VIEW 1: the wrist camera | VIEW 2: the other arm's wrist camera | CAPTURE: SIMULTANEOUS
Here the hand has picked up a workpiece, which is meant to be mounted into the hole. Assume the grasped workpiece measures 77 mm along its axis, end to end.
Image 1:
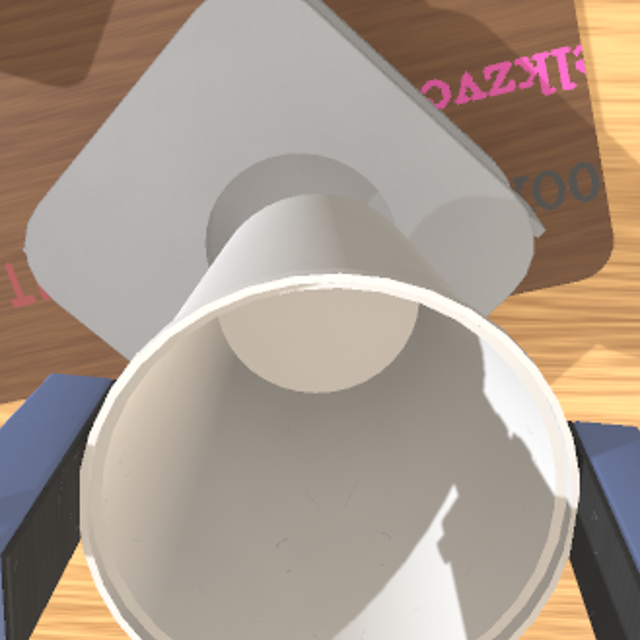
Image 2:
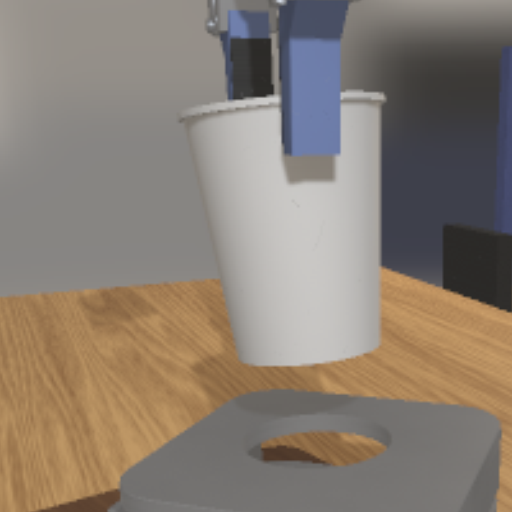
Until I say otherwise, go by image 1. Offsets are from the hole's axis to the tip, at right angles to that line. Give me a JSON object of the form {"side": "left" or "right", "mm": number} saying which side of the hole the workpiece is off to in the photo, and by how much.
{"side": "right", "mm": 6.4}
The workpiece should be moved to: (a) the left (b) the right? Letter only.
a
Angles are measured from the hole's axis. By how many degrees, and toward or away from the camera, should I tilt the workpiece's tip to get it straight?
4.0 degrees, toward the camera.
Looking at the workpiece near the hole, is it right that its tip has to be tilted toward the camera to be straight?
Yes
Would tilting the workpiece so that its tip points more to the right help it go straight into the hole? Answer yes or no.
yes
